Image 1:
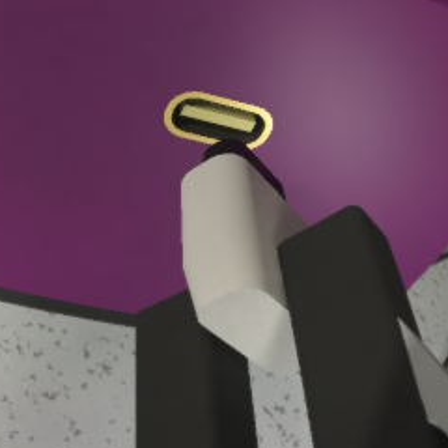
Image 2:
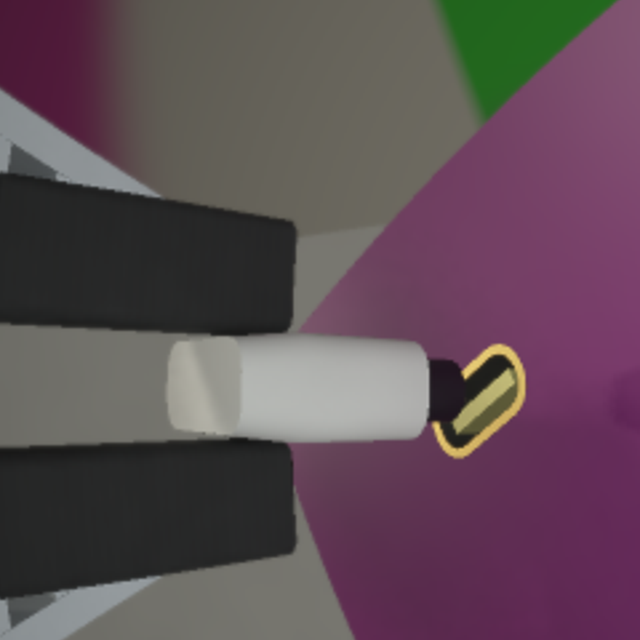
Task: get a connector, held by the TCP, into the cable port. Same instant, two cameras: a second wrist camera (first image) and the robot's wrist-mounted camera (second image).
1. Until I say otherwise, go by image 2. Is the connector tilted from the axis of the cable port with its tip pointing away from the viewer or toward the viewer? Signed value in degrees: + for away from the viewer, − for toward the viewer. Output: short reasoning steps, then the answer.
If it were straight, the connector would be seen about 48° from end-on
It's seen about 52° from end-on
Its rear end leans 52 - 48 = 4° away from the viewer, so its tip points toward the viewer
So: -4

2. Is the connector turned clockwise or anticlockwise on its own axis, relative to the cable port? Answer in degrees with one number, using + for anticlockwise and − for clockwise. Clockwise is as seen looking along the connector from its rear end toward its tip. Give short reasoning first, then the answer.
Across its tip, its midline runs from (424, 421) to (425, 360)
Matched to the cable port, that would run from (434, 417) to (416, 365)
So it's rolled about 32° clockwise
So: -32

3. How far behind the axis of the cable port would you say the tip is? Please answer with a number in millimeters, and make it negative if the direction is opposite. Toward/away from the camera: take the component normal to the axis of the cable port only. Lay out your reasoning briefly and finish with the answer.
Image 2: tip at (424, 390), cable port at (477, 402)
Image 1: tip at (244, 174), cable port at (219, 122)
Let g be the gap along the axis, d the offset away from image 2's camera, and s the offset downward in image 2
s ≈ -1.3 mm
In image 2 it looks 5.7 mm out along the axis: 0.7 g + 0.71 d + 0.01 s = 5.7
In image 1 it looks 7.6 mm out along the axis: 0.64 g - 0.67 d + 0.37 s = 7.6
Solving: g = 10.4 mm, d = -2.2 mm
So: -2.2
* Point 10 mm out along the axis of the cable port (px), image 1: (226, 168)
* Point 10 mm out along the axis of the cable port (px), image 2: (414, 403)
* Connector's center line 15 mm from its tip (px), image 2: (306, 388)
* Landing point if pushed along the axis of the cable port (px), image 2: (490, 390)
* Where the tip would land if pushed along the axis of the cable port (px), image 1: (234, 125)

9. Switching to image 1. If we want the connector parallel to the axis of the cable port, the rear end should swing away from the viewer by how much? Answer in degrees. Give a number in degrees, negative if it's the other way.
4

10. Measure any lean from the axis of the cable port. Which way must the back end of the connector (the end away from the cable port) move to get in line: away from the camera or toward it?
Away from the camera
